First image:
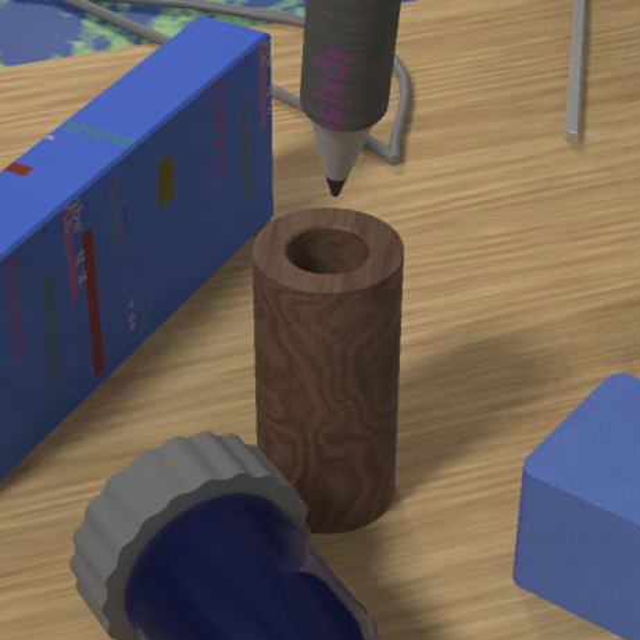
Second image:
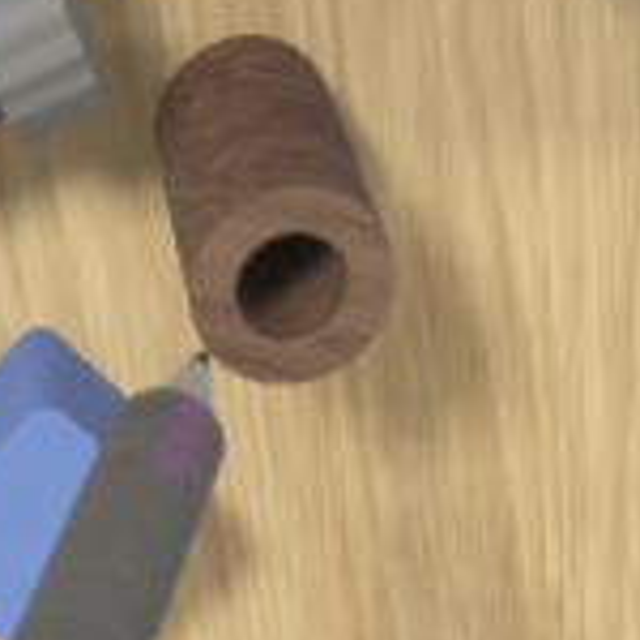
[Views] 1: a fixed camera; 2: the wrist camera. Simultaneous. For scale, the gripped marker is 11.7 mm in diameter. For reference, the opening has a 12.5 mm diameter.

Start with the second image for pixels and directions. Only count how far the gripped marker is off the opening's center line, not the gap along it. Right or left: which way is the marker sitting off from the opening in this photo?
left
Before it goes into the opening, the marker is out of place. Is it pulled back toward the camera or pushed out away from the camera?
Pulled back
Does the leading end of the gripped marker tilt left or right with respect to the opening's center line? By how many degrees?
Right, 16°
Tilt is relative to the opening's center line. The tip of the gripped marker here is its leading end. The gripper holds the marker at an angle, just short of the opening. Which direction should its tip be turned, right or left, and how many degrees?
Left, 16 degrees
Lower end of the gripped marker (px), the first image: (335, 193)
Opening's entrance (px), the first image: (328, 249)
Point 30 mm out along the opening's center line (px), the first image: (329, 70)
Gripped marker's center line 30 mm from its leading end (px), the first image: (350, 35)
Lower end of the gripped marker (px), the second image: (202, 355)
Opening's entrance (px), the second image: (292, 289)
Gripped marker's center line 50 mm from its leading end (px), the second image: (94, 616)
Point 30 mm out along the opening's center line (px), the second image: (331, 419)
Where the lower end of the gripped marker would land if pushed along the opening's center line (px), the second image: (187, 285)
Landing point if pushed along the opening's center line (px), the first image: (334, 294)
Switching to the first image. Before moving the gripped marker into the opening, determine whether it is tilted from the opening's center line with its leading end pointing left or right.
Left
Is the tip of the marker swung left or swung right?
It's swung left.
